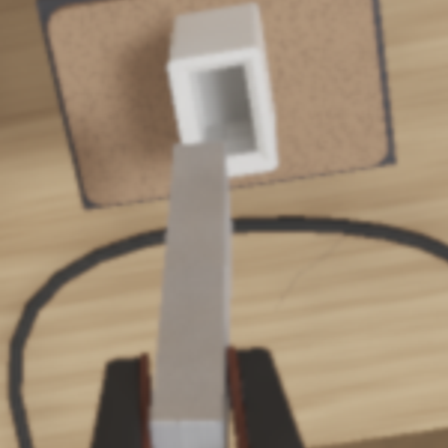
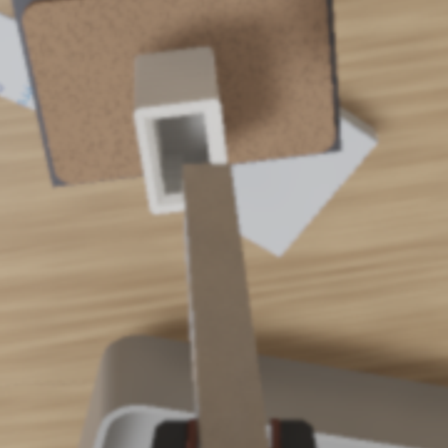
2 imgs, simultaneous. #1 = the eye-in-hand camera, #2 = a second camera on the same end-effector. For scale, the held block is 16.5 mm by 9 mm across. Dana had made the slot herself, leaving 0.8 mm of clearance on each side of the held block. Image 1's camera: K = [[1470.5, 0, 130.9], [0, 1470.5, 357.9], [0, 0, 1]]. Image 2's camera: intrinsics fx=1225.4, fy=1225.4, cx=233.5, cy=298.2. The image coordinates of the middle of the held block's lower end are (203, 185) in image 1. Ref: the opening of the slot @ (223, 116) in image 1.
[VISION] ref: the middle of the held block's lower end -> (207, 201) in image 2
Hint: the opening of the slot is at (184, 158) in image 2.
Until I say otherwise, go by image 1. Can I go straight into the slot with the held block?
Not yet. Turn the held block 6° counterclockwise, as seen from its rear end. Shift the held block 3.4 mm right and 3.6 mm to the near side. Then slide it straight in.
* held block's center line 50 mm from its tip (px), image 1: (196, 328)
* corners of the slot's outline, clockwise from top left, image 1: (187, 75), (244, 66), (258, 155), (203, 164)
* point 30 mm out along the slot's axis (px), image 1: (222, 183)
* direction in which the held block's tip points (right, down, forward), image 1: [0.06, -0.52, 0.85]
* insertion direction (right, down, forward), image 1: [0.06, -0.52, 0.85]
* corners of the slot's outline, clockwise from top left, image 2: (152, 122), (204, 115), (214, 193), (164, 199)
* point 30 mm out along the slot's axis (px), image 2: (189, 236)
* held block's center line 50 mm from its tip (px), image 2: (223, 367)
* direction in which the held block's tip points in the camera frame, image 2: [-0.07, -0.58, 0.81]
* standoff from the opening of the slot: 23.1 mm
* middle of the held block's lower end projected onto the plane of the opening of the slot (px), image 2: (201, 143)
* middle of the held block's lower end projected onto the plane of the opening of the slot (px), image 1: (205, 133)
